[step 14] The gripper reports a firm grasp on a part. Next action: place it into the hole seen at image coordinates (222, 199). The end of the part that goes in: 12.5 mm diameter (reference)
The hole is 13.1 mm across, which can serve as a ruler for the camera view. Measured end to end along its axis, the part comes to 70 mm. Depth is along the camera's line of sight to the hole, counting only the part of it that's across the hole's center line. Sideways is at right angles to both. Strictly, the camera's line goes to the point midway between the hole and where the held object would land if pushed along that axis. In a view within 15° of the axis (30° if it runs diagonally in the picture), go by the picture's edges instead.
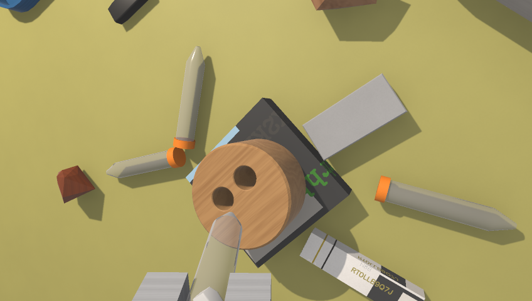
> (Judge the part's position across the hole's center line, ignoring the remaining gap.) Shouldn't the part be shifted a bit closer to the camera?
No
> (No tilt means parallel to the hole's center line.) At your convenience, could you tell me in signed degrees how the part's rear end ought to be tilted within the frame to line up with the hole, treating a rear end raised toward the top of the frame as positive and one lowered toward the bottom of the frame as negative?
+20.5°
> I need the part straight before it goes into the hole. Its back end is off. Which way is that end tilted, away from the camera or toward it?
Toward the camera.
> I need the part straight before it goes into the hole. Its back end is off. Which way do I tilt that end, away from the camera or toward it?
Away from the camera.
